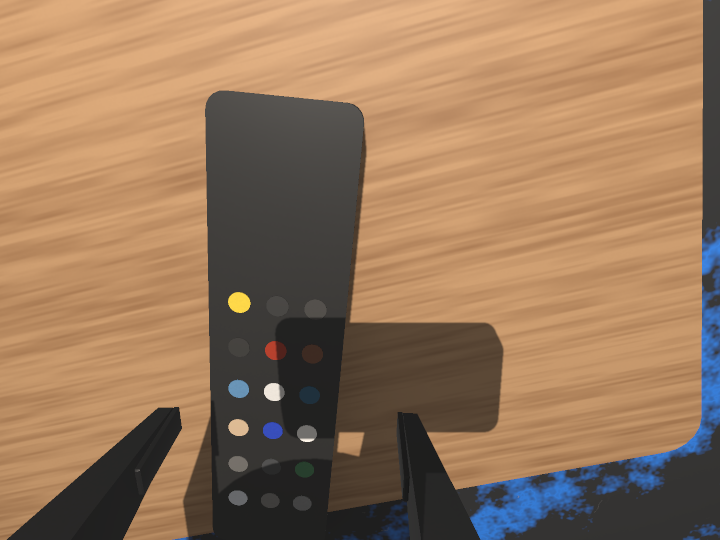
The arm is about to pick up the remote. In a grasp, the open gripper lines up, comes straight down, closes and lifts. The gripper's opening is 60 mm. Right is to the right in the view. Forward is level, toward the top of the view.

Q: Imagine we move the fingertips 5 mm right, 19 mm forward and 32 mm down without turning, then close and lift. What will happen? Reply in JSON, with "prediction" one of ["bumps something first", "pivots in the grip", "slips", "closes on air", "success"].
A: {"prediction": "bumps something first"}

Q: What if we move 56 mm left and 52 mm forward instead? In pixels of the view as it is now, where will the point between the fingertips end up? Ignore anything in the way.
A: (45, 236)

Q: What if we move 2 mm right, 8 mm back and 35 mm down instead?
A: (310, 373)

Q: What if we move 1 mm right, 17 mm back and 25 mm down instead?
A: (306, 413)

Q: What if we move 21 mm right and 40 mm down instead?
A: (363, 348)

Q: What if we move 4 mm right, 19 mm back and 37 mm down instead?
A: (317, 398)

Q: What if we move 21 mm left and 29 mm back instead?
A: (223, 499)
